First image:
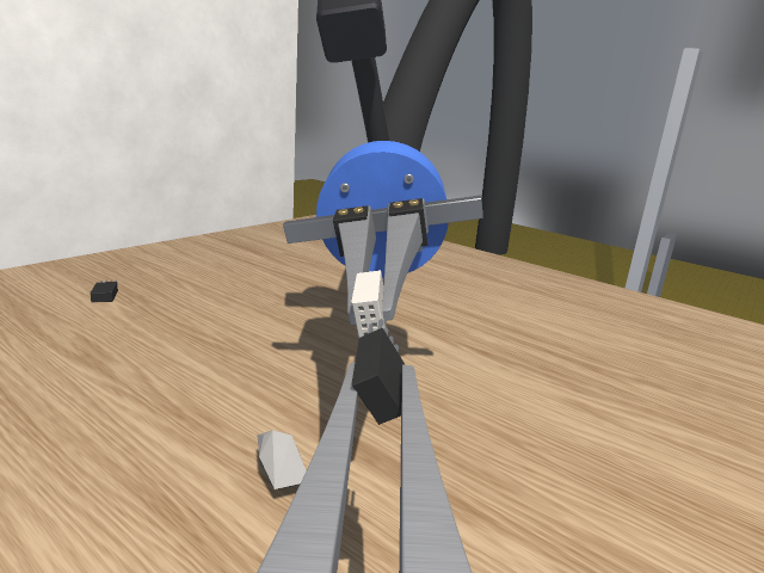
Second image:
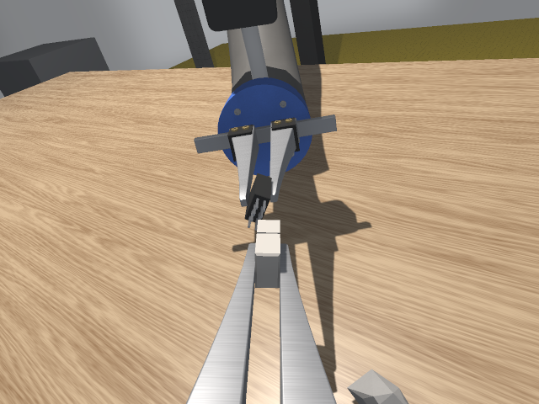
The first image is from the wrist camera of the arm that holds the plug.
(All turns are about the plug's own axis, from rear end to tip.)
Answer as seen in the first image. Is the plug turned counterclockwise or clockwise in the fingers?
counterclockwise

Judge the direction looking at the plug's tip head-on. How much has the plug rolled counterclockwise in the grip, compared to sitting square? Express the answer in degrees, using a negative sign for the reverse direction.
-30.2
